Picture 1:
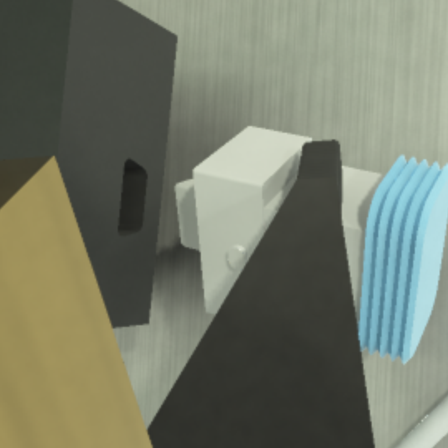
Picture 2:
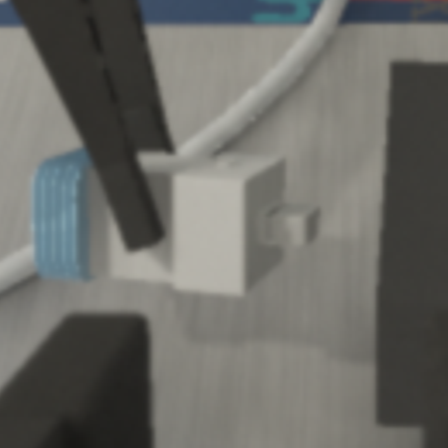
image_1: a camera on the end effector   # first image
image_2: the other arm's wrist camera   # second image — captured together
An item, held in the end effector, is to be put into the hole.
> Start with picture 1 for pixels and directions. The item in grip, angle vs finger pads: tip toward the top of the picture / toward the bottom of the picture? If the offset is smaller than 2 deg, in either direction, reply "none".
up
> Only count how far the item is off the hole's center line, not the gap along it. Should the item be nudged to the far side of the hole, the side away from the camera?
Yes
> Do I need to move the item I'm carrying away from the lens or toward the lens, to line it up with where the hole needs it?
I need to move it away from the lens.
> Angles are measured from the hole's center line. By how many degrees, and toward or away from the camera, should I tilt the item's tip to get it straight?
3.4 degrees, away from the camera.
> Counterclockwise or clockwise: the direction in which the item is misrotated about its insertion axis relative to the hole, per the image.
counterclockwise
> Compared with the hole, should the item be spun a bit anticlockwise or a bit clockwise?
clockwise
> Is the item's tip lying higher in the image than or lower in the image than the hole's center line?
lower
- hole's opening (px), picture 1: (133, 198)
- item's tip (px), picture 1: (186, 209)
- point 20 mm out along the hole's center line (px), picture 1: (212, 205)
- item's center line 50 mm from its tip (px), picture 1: (413, 262)
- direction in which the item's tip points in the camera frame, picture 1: [-0.94, -0.22, 0.25]
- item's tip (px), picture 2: (312, 226)
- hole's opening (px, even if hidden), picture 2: (383, 239)
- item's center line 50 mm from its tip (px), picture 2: (82, 209)
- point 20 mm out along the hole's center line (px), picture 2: (286, 236)
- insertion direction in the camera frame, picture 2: [1.00, 0.03, -0.05]
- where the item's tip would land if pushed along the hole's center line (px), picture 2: (384, 228)
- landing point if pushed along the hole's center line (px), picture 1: (128, 204)
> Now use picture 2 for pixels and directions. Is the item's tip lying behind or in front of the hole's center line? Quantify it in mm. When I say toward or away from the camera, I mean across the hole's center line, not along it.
in front, 0.2 mm
